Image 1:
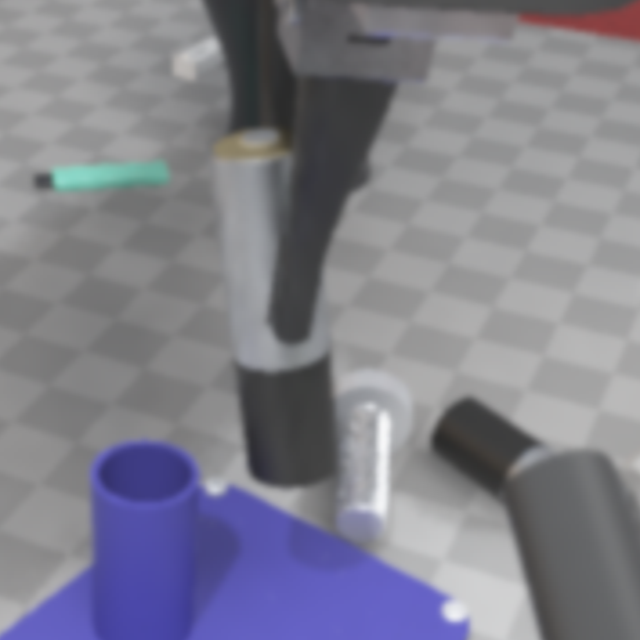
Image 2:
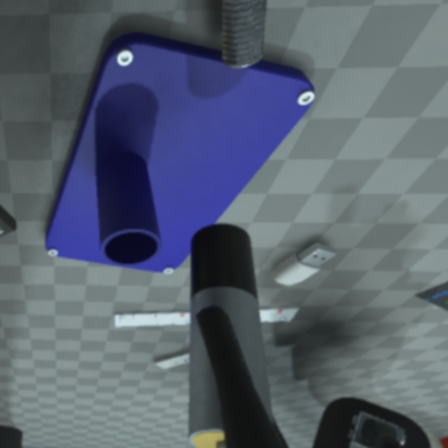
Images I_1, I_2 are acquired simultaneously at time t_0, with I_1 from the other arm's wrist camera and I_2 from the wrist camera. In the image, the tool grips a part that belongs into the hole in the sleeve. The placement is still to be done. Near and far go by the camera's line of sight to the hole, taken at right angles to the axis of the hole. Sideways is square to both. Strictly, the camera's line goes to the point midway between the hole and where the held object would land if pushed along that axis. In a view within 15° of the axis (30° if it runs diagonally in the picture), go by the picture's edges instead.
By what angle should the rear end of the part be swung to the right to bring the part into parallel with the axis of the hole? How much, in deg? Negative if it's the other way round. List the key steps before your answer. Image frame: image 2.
Leading end at [220, 242]
20 mm back along its center line: [222, 290]
If it were straight, that would be at [235, 293]
The difference has a component of 12.7 px to the left
At about 3.62 px/mm, that's 12.7 / 3.62 = 3.5 mm
Its rear end leans asin(3.5 / 20) = 10° that way, so its leading end points to the right
Answer: 10
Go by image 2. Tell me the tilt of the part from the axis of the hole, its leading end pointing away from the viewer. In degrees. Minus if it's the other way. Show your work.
If it were straight, the part would be seen about 54° from end-on
It's seen about 46° from end-on
Its rear end leans 54 - 46 = 8° toward the viewer, so its leading end points away from the viewer
Answer: 8
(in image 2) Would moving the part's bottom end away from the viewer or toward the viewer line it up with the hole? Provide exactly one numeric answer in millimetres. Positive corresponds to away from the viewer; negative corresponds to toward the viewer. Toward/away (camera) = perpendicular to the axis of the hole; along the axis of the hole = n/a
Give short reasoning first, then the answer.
Image 2: leading end at [220, 242], hole at [130, 248]
Image 1: leading end at [293, 466], hole at [145, 473]
Let g be the gap along the axis, d the offset away from image 2's camera, and s the offset to the right in image 2
s ≈ 29.3 mm
In image 2 it looks 1.3 mm out along the axis: 0.79 g + 0.61 d - 0.08 s = 1.3
In image 1 it looks 1.9 mm out along the axis: 0.78 g - 0.62 d - 0.07 s = 1.9
Solving: g = 4.8 mm, d = -0.3 mm
Answer: 0.3
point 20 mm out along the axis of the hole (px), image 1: [146, 391]
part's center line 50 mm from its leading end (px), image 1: [268, 225]
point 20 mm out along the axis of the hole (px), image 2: [136, 296]
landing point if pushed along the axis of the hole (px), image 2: [216, 231]
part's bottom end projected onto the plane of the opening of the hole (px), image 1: [291, 485]
